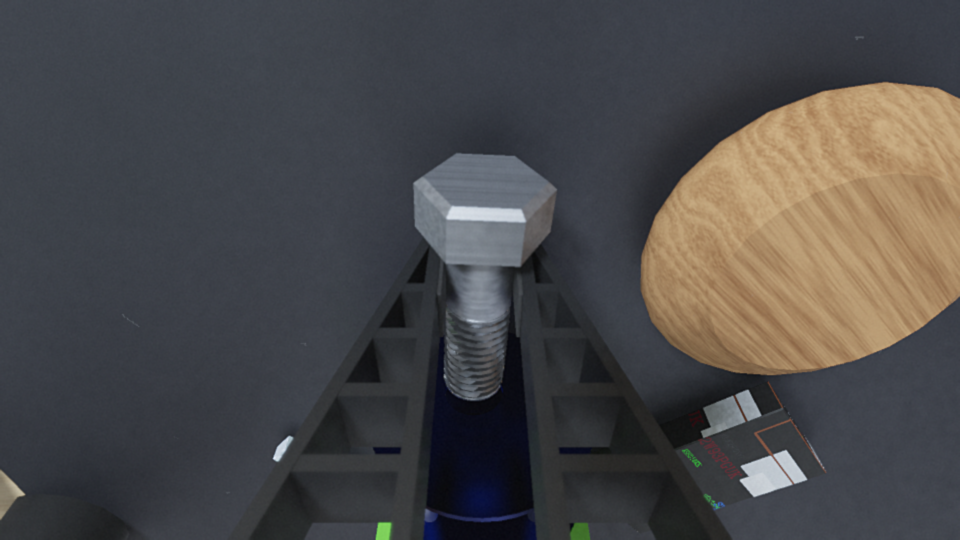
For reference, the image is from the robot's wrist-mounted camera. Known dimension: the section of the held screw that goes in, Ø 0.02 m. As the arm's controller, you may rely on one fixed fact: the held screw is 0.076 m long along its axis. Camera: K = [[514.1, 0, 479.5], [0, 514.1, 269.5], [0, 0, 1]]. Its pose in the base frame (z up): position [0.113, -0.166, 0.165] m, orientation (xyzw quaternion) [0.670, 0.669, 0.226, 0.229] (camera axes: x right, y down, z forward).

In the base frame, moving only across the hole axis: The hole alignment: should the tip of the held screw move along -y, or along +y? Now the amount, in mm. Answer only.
0 mm
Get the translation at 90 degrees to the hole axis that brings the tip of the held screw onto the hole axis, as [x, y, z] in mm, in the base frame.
[0.0, 0.1, -1.5]
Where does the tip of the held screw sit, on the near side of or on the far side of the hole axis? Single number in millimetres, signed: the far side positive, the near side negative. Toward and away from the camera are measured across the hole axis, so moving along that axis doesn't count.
-2
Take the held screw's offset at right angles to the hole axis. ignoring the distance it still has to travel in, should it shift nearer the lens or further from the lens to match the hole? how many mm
further from the lens, 2 mm
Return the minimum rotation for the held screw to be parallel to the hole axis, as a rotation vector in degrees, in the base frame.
[0, -1, 3]
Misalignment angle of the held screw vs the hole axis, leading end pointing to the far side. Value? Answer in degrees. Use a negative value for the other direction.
1
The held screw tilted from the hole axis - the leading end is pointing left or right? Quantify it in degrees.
left, 3°
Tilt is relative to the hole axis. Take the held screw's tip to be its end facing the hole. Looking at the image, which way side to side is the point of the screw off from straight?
Left
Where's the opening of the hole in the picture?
(473, 391)
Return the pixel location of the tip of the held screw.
(473, 378)
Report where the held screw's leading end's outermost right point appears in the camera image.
(499, 379)
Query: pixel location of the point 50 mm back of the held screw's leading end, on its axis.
(480, 262)
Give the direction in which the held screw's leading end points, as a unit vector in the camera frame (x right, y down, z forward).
[-0.05, 0.78, 0.62]
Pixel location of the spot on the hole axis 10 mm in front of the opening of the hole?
(473, 372)
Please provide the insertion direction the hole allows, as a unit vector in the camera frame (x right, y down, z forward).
[0.01, 0.79, 0.61]
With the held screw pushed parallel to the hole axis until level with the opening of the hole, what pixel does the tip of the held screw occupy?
(473, 394)
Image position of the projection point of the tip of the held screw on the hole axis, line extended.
(473, 375)
